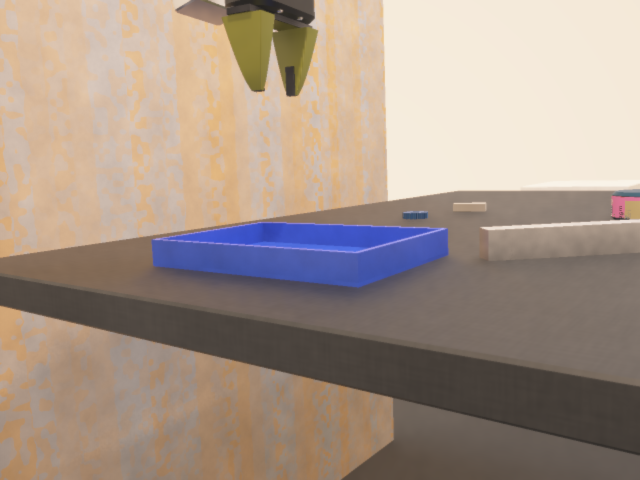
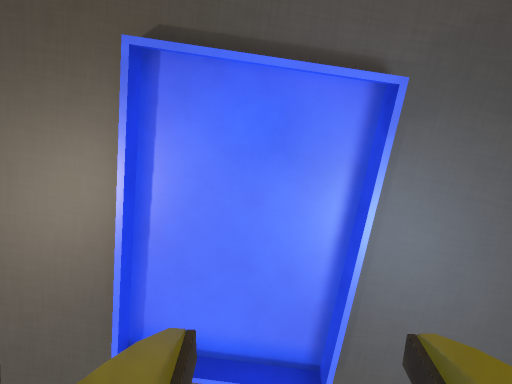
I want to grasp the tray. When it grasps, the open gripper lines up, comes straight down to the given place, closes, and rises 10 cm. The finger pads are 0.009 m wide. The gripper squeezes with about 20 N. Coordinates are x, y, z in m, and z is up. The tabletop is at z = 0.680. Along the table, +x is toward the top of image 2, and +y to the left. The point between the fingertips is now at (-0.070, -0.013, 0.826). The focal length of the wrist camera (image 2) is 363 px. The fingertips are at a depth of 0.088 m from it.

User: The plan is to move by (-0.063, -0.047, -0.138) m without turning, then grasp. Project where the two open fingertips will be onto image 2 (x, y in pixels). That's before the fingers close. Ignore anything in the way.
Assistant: (309, 281) and (386, 282)

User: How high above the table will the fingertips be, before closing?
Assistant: 0.008 m

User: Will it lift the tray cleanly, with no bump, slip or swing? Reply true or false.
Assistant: true

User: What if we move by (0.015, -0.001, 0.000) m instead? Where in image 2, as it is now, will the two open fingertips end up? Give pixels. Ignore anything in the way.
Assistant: (196, 289) and (414, 293)
